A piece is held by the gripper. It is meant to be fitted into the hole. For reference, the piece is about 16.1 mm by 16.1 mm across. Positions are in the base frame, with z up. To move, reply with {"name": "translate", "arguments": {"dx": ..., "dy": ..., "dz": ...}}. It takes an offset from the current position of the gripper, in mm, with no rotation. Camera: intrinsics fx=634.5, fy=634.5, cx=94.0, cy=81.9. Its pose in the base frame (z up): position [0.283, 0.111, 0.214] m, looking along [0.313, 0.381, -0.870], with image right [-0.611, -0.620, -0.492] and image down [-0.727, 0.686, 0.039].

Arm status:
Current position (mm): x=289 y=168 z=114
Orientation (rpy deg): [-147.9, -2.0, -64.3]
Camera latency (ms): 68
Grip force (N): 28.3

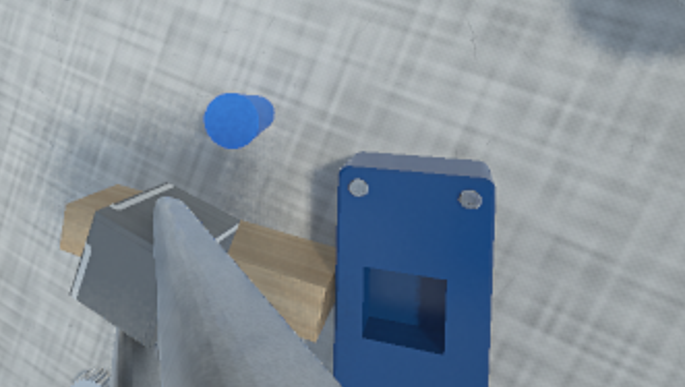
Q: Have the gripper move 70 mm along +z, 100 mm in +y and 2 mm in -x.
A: {"name": "translate", "arguments": {"dx": -2, "dy": 100, "dz": 70}}
